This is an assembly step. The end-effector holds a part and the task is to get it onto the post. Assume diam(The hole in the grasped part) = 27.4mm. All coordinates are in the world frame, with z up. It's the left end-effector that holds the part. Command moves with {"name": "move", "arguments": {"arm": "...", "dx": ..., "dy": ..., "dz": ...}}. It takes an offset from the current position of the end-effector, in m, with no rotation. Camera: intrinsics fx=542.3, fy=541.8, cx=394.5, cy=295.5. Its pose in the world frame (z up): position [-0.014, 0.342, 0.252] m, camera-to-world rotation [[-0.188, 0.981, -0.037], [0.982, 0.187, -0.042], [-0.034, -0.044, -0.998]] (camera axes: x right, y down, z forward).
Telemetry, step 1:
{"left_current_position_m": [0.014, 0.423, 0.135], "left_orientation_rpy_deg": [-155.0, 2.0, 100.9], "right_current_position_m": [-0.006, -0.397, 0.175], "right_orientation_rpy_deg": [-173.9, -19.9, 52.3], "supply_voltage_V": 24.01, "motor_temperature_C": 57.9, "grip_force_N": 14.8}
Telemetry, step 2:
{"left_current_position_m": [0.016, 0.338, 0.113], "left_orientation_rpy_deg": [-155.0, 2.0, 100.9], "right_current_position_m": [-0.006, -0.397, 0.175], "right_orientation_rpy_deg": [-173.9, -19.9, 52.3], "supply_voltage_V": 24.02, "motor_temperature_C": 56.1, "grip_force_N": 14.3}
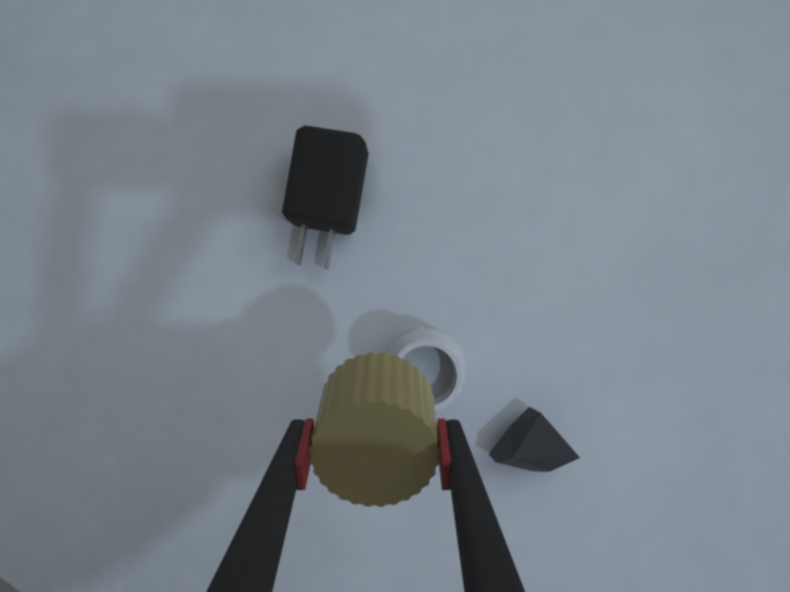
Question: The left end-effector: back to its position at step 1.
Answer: {"name": "move", "arguments": {"arm": "left", "dx": -0.002, "dy": 0.085, "dz": 0.022}}
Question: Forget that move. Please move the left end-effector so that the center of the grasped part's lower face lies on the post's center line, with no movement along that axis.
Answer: {"name": "move", "arguments": {"arm": "left", "dx": -0.005, "dy": 0.014, "dz": 0.000}}
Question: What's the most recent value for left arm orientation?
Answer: [-155.0, 2.0, 100.9]
